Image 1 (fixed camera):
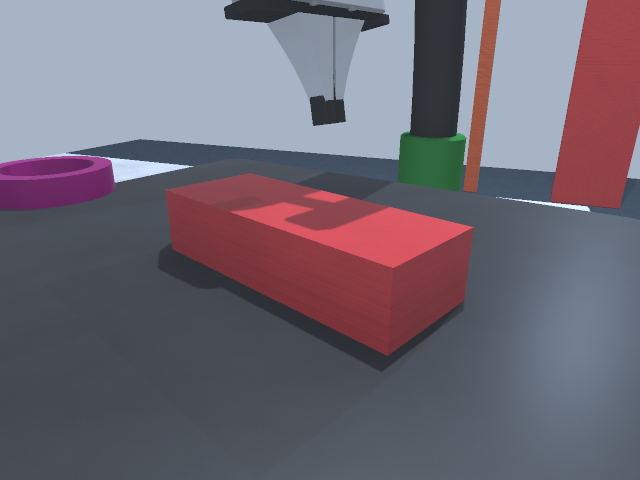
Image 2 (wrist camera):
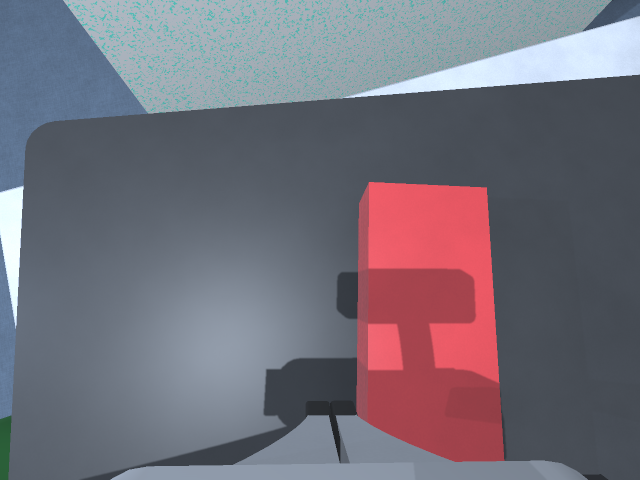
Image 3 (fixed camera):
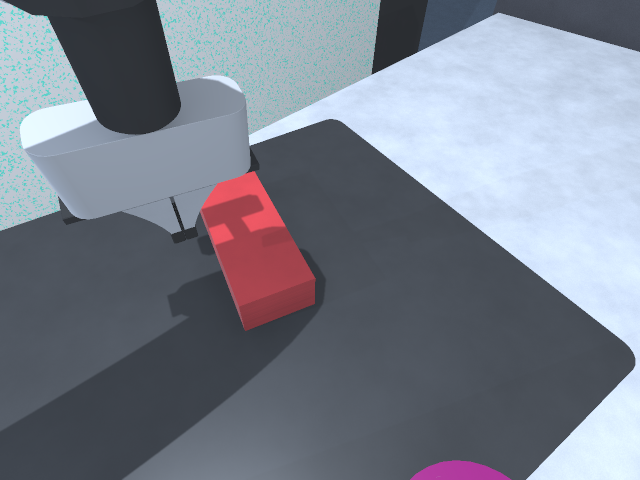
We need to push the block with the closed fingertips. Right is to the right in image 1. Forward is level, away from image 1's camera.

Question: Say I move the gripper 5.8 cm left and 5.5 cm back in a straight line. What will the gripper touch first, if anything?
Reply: Nothing
